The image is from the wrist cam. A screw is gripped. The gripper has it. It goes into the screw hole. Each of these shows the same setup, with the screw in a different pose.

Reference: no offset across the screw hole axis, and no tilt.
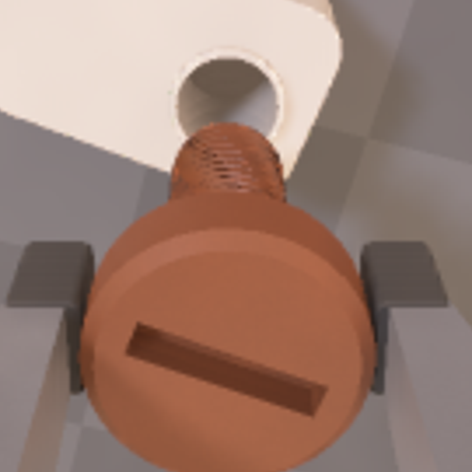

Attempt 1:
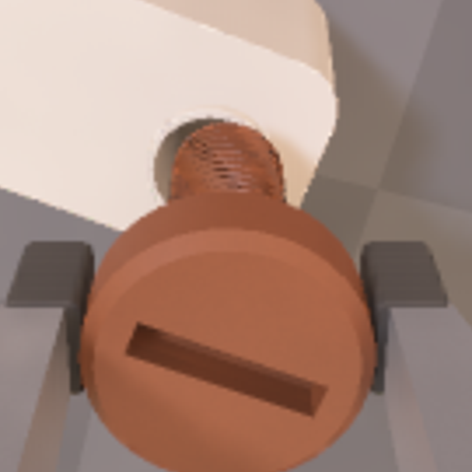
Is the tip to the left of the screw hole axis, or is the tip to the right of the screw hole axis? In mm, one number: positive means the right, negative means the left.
3.1
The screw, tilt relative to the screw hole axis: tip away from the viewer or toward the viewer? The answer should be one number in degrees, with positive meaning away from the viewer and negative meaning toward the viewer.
1
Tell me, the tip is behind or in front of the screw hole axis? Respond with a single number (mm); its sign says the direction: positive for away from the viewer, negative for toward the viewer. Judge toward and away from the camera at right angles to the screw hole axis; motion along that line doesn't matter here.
-3.1
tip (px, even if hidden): (227, 172)
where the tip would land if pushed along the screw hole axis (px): (228, 158)
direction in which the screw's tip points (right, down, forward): [0.00, -0.46, 0.89]
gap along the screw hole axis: 6.5 mm

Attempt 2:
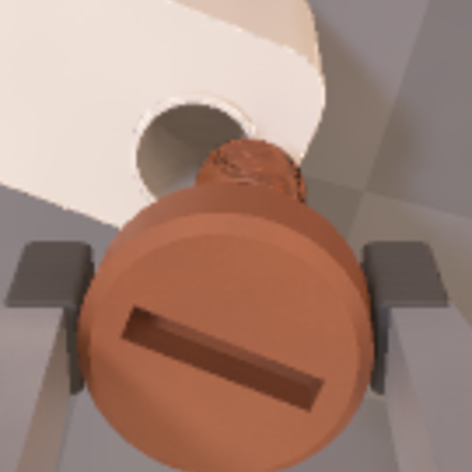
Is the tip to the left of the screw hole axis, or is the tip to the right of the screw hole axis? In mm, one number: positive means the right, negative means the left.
10.3
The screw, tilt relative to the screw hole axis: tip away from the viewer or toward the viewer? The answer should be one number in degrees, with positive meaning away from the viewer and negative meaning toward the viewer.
2
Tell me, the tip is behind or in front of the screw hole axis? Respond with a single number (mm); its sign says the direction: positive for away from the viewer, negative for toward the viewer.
3.4
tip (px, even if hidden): (250, 189)
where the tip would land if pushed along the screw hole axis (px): (250, 182)
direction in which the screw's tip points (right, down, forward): [0.07, -0.39, 0.92]
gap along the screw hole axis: 3.3 mm
